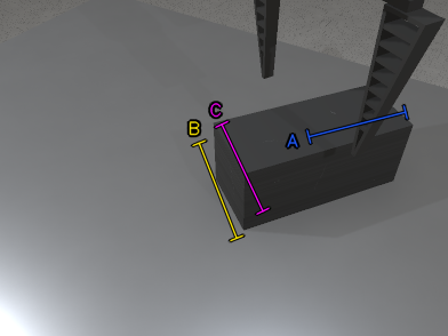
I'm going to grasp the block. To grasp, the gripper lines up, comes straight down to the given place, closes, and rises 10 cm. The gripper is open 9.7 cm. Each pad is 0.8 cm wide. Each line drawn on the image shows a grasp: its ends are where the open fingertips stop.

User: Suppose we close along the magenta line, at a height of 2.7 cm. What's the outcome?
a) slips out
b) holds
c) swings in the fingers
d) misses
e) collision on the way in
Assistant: b
